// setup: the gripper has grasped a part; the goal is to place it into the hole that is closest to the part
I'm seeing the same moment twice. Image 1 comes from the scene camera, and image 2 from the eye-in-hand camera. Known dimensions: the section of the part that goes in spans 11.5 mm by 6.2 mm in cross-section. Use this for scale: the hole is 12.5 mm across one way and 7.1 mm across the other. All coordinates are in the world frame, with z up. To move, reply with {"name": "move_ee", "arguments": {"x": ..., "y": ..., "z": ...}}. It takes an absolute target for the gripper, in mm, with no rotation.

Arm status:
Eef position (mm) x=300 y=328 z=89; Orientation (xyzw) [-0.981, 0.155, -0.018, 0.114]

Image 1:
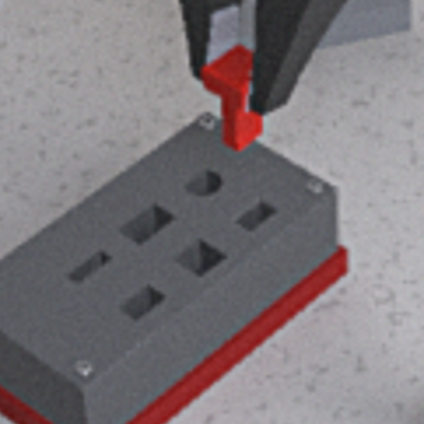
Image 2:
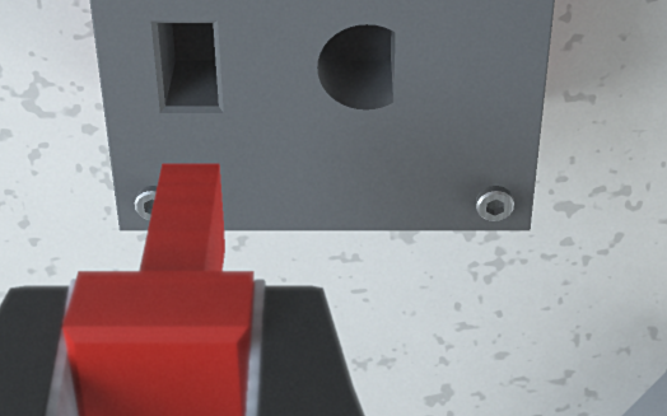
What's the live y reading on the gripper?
328 mm
